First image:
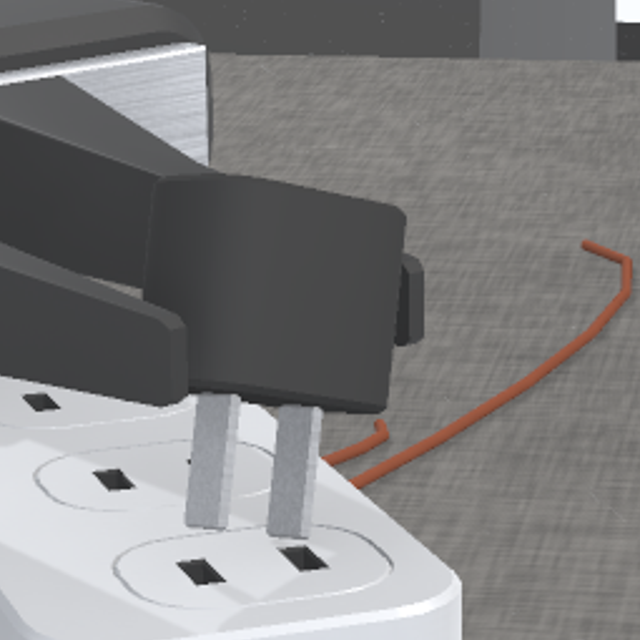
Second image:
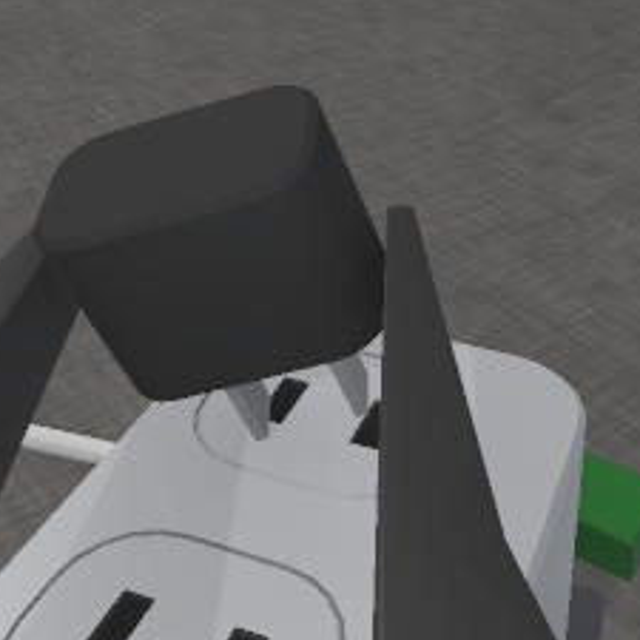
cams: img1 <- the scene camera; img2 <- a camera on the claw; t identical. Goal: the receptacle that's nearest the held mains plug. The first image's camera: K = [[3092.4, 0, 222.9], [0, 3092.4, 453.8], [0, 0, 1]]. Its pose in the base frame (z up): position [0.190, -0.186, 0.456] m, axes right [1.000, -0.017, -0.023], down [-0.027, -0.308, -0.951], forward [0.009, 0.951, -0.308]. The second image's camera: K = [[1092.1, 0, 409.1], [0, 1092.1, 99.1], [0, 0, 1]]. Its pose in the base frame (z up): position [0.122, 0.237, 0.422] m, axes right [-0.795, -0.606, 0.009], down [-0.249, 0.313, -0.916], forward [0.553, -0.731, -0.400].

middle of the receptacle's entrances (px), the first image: (252, 565)
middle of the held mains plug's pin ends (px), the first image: (246, 533)
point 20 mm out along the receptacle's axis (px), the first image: (248, 402)
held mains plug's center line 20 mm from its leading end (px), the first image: (264, 365)
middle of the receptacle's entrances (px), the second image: (328, 411)
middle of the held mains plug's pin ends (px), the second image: (313, 408)
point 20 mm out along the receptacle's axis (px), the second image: (325, 275)
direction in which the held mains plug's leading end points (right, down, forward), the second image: [0.30, 0.78, 0.55]
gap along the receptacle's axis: 2.8 mm
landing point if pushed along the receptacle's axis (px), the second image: (314, 427)
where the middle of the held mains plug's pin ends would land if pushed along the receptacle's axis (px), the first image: (247, 555)
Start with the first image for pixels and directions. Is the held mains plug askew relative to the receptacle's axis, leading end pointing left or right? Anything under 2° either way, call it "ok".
left
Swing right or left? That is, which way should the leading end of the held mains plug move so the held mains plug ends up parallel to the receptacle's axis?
right
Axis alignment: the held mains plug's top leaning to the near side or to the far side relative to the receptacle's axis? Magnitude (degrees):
20° to the far side
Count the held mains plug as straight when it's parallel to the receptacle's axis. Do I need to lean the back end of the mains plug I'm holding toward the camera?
Yes.
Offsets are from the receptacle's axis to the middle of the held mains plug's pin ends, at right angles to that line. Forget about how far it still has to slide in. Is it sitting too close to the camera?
No
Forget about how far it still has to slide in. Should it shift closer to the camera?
Yes
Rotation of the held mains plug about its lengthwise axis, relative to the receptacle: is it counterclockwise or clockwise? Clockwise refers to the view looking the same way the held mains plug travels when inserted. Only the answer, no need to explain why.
counterclockwise
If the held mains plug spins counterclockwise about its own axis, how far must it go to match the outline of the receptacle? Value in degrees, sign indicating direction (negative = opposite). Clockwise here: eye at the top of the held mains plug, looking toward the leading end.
-21
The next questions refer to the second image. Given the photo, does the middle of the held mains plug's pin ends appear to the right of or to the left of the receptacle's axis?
left
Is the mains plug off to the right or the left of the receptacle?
It's off to the left.
